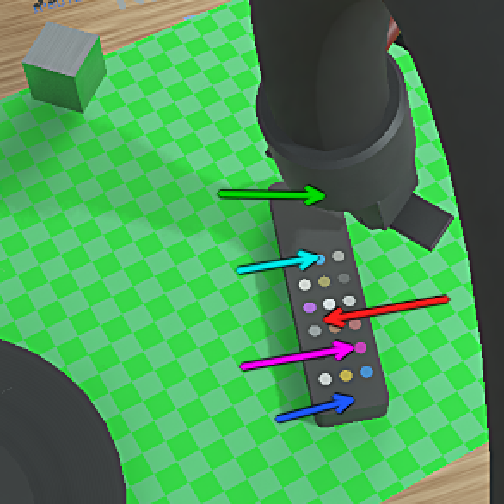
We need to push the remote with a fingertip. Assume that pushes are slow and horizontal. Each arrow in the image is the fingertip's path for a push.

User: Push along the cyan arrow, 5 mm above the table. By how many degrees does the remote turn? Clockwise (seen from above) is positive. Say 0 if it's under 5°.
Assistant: 17
